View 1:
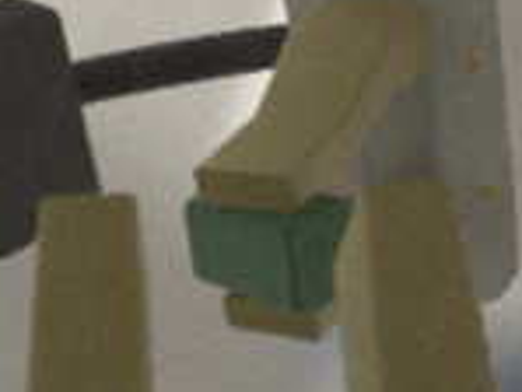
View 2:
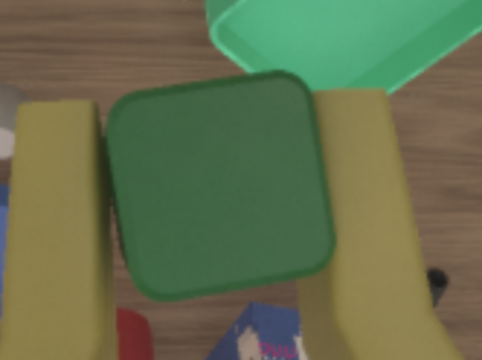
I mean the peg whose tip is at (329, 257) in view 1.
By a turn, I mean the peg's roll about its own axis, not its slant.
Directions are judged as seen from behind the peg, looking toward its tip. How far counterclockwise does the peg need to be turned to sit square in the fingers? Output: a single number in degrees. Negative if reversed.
-6.5

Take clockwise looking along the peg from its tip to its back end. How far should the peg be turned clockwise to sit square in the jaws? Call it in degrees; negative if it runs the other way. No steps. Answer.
-6.5

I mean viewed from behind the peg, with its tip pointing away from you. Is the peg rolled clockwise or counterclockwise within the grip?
Counterclockwise
